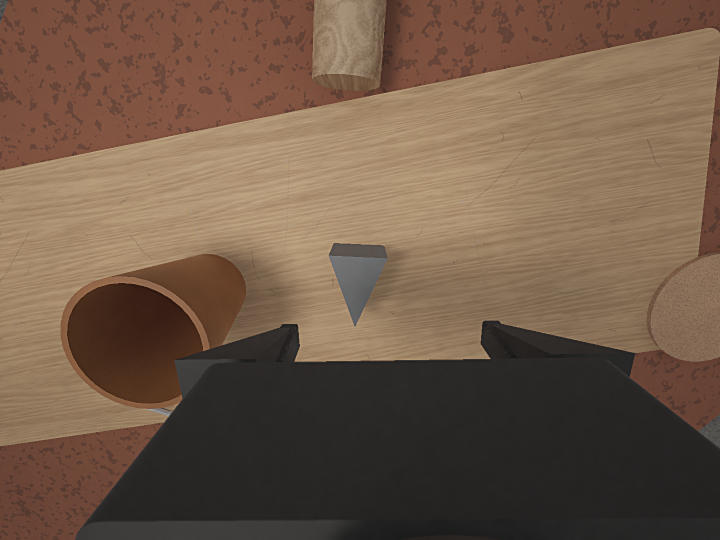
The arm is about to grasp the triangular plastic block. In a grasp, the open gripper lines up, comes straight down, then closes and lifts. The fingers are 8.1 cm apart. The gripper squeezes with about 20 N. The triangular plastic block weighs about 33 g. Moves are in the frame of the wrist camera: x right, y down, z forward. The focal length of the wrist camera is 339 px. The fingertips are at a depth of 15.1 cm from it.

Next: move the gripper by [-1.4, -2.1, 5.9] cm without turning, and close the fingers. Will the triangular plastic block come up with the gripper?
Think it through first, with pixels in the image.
Open fingertips: [293, 283] and [424, 281]
Their height above the table: 5.0 cm
Way in: clear.
Between the pads: nothing. They close 1.2 cm short of it.
Answer: No

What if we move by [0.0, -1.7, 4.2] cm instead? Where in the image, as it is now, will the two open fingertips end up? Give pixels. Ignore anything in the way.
[312, 291] and [454, 288]

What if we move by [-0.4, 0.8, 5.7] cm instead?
[308, 330] and [440, 328]
